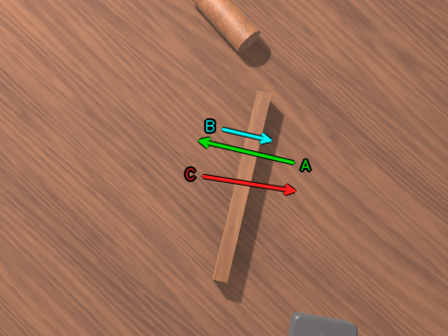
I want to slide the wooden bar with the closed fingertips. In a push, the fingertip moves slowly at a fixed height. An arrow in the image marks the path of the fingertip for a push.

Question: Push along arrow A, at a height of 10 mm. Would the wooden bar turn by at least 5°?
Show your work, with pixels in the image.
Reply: The push goes from (293, 162) to (200, 140).
In the image, it goes mostly left.
The center of mass is at (242, 185).
The push's line passes above the center of mass.
Pushing left, above the center of mass, turns it counterclockwise.
Answer: Yes.
